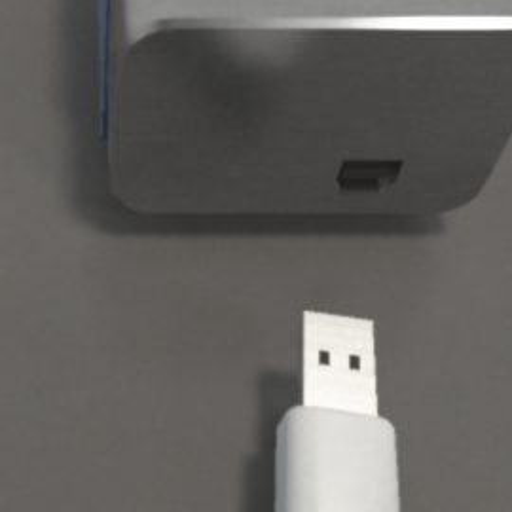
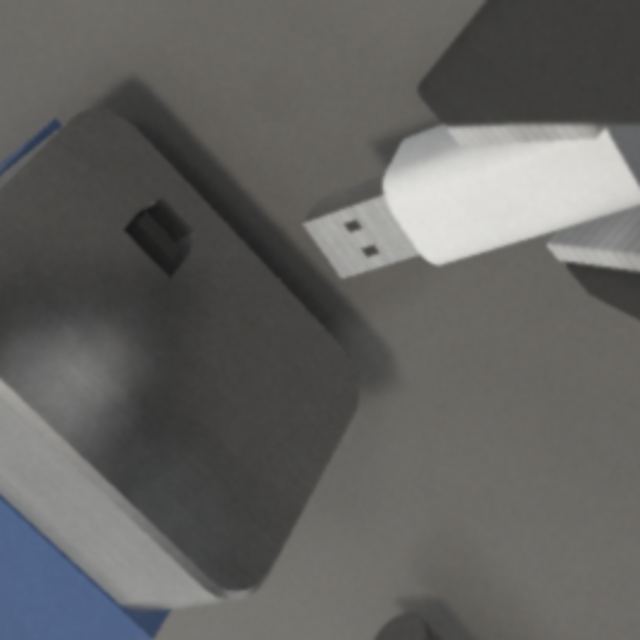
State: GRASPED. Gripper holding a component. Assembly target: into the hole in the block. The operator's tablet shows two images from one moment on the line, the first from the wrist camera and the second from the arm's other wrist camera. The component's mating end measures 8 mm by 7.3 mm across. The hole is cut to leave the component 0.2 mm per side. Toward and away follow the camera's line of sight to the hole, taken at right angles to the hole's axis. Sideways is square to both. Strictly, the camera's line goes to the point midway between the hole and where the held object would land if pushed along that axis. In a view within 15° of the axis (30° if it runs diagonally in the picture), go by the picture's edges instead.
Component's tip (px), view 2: [331, 232]
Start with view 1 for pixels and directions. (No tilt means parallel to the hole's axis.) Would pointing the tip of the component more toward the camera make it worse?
Yes
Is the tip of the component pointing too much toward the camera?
Yes
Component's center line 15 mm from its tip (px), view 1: [334, 451]
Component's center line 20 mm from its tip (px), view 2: [484, 180]
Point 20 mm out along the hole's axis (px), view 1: [404, 304]
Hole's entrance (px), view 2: [163, 234]
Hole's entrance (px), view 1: [367, 177]
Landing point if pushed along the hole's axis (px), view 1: [298, 178]
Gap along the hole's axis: 22.9 mm
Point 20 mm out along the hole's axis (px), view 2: [258, 179]
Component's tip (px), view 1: [331, 325]
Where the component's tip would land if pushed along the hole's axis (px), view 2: [216, 288]
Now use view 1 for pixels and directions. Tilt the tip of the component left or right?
Left
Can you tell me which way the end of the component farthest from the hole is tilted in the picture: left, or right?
Left
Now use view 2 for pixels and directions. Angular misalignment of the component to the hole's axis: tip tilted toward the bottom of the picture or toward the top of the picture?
Up
